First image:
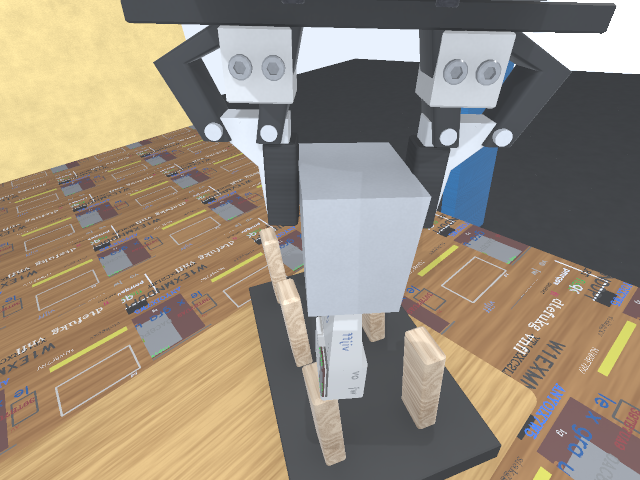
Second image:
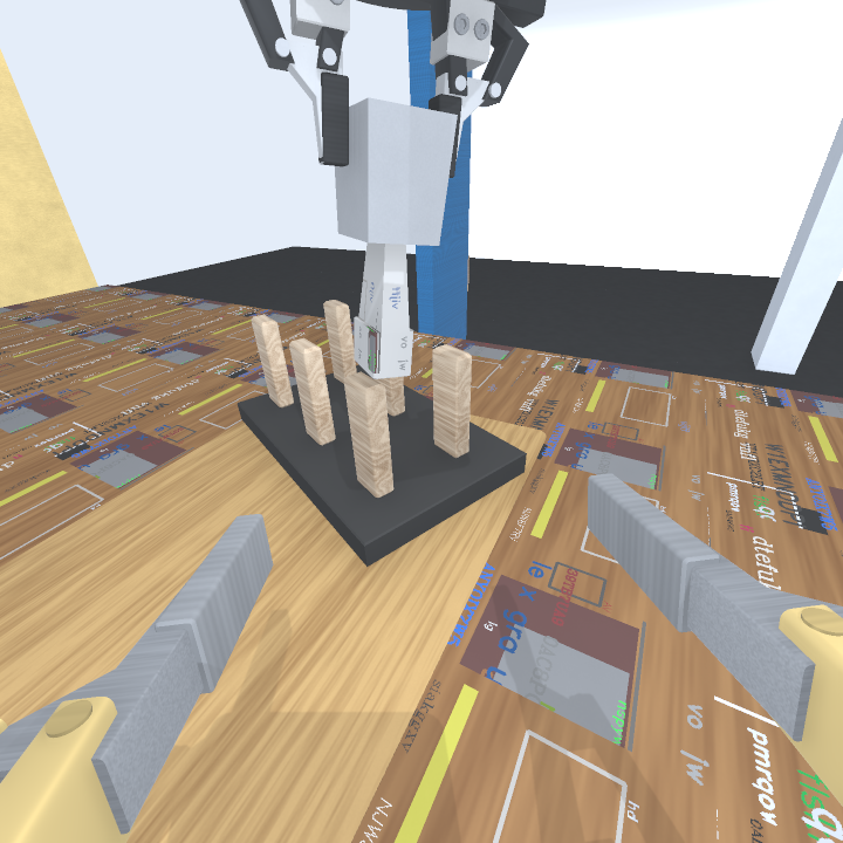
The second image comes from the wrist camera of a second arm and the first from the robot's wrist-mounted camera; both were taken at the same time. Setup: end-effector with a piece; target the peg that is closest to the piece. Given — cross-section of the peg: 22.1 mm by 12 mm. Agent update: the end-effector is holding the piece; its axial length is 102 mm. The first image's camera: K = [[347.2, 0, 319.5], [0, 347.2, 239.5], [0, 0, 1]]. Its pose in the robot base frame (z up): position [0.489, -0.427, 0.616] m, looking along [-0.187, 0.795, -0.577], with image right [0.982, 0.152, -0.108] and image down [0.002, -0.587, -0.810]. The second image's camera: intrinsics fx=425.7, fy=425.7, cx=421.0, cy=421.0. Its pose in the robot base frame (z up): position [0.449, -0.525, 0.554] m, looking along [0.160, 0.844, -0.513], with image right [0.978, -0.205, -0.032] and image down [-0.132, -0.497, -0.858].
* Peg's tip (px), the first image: (318, 379)
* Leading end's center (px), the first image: (337, 370)
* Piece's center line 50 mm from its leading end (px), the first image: (343, 291)
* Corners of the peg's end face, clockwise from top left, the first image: (305, 366), (320, 361), (332, 393), (315, 399)
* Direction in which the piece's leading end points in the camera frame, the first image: [-0.02, 0.83, 0.56]
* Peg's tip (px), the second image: (363, 379)
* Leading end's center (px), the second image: (381, 367)
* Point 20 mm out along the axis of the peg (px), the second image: (359, 340)
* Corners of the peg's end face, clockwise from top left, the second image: (347, 376), (361, 371), (380, 383), (366, 388)
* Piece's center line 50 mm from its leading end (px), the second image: (385, 258)
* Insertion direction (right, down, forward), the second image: [0.03, 0.86, 0.51]
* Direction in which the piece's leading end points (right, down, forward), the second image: [-0.08, 0.89, 0.45]
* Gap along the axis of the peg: 4 mm
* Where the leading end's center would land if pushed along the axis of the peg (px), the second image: (382, 375)
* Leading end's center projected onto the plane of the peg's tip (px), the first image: (338, 375)

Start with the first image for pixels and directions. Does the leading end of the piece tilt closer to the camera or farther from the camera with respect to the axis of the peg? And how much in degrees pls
Closer, 1 deg

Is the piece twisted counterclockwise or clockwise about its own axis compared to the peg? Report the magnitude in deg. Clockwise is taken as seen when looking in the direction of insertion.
Clockwise, 12 deg

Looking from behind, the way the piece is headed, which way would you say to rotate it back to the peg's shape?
Counterclockwise.

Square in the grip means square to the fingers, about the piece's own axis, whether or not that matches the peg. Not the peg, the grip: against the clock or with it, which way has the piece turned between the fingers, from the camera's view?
against

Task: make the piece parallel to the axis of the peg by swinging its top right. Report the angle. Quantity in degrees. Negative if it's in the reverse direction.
-7

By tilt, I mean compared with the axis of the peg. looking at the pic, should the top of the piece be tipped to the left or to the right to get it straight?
left

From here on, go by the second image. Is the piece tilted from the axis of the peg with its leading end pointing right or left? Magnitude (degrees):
Left, 7 deg

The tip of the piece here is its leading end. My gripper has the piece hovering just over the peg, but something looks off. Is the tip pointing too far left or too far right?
Too far left.
